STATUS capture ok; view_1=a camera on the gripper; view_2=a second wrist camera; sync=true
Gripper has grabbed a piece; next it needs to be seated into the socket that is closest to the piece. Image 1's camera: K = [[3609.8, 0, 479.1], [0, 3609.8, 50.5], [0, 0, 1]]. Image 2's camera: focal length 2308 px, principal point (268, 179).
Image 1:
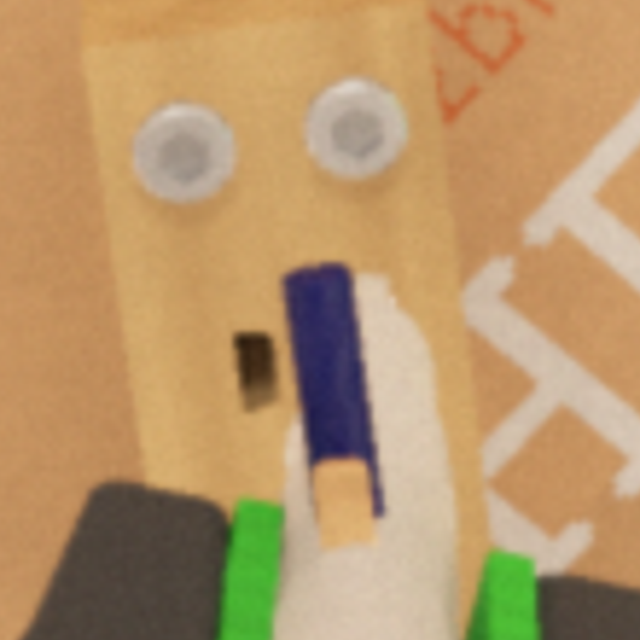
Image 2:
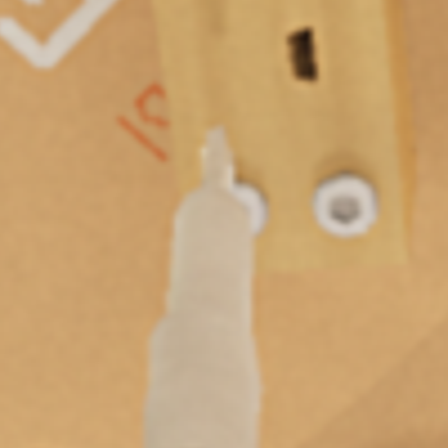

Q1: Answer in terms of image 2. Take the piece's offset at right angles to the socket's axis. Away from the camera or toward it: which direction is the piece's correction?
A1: Toward the camera.
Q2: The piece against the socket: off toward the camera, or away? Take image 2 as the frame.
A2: away
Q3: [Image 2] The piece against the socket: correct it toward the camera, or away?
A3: toward the camera
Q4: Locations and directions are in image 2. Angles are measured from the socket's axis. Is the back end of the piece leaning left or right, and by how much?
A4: Right, 6.1°
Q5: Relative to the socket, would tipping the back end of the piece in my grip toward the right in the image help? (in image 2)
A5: No
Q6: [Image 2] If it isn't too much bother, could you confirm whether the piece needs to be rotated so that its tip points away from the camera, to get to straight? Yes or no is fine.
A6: Yes
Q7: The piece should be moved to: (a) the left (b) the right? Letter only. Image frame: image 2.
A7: b
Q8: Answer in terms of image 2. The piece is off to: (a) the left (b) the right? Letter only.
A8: a
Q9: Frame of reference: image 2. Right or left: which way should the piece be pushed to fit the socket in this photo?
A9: It should be pushed to the right.
